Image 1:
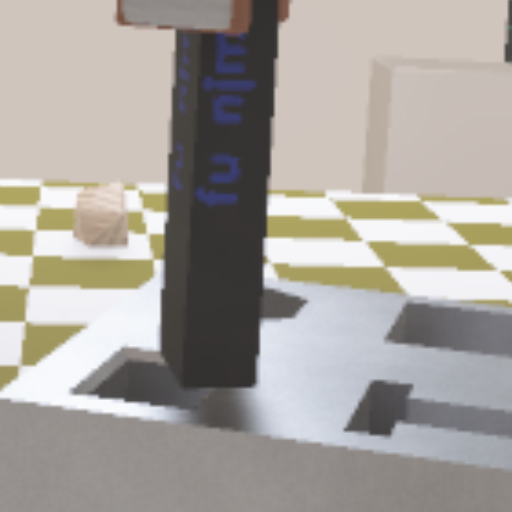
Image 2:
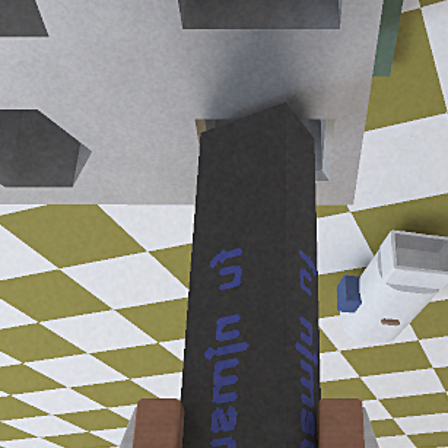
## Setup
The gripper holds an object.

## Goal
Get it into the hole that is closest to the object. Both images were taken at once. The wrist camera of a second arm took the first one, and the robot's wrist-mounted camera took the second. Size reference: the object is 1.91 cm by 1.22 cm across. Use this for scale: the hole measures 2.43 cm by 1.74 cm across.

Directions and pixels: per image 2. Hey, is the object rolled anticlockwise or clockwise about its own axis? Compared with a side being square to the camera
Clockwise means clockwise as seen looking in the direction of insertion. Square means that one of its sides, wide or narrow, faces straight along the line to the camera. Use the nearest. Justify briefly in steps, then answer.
Across its tip, its midline runs from x=219, y=147 to x=298, y=119
Square to the camera, that would run from x=212, y=132 to x=303, y=135
So it's rolled about 31° anticlockwise
So: anticlockwise

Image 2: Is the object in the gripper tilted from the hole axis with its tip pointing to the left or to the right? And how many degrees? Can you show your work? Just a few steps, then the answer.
Tip at x=257, y=133
50 mm back along its center line: x=251, y=372
If it were straight, that would be at x=251, y=372
The difference has a component of 0.7 px to the right
At about 6.09 px/mm, that's 0.7 / 6.09 = 0.1 mm
Its tail end leans asin(0.1 / 50) = 0° that way
So: 0 degrees

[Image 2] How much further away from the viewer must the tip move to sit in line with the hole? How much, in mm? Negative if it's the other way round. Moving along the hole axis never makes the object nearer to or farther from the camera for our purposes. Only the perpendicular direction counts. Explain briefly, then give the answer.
Image 2: tip at x=257, y=133, hole at x=266, y=151
Image 1: tip at x=206, y=370, hole at x=156, y=376
Let g be the gap along the axis, d the offset away from image 2's camera, and s the offset to the right in image 2
s ≈ -1.8 mm
In image 2 it looks -3.5 mm out along the axis: 0.79 g + 0.62 d = -3.5
In image 1 it looks 7.9 mm across the axis (right is positive): -0.95 d - 0.32 s = 7.9
Solving: g = 1.6 mm, d = -7.7 mm
So: 7.7

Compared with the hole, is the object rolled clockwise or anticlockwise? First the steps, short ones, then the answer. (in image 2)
Across its tip, its midline runs from x=219, y=147 to x=298, y=119
Matched to the hole, that would run from x=212, y=133 to x=303, y=133
So it's rolled about 28° anticlockwise
So: anticlockwise
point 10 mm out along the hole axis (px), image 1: x=159, y=316
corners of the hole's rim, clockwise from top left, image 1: x=80, y=391, x=129, y=349, x=227, y=362, x=187, y=406
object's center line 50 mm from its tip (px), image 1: x=223, y=64
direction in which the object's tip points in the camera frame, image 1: [-0.06, 0.99, 0.11]
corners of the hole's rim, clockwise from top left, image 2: x=203, y=124, x=326, y=124, x=322, y=176, x=211, y=176
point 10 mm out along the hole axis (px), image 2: x=265, y=191
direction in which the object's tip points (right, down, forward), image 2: [0.00, -0.87, 0.49]
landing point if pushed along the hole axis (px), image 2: x=258, y=127
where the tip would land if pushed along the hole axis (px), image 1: x=205, y=380
